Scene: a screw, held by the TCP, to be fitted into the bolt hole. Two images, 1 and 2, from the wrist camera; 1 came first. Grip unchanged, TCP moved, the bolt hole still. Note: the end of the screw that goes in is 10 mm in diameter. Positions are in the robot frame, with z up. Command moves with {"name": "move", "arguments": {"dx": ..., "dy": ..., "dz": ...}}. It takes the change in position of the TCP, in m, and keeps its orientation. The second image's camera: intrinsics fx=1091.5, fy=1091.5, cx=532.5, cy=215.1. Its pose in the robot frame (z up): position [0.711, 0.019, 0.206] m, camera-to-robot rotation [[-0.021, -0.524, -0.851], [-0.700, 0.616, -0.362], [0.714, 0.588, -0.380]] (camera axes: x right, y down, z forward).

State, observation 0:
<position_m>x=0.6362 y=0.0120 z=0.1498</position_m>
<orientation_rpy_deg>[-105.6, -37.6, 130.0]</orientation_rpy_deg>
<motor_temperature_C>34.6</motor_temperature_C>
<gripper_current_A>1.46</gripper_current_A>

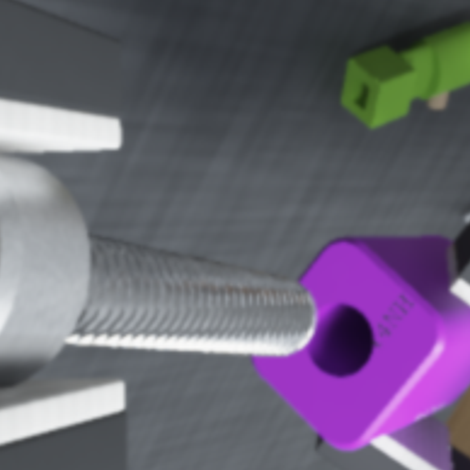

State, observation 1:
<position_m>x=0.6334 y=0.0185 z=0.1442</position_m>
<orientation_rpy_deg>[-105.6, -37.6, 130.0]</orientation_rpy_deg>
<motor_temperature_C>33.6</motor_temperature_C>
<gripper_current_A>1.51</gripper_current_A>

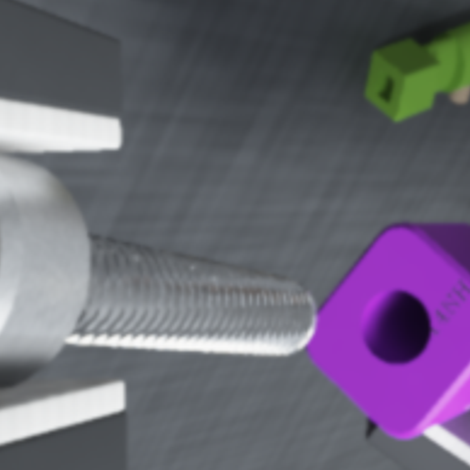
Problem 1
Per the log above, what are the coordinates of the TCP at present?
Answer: x=0.6334 y=0.0185 z=0.1442
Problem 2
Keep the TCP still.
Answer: {"name": "move", "arguments": {"dx": 0.0000, "dy": 0.0000, "dz": 0.0000}}
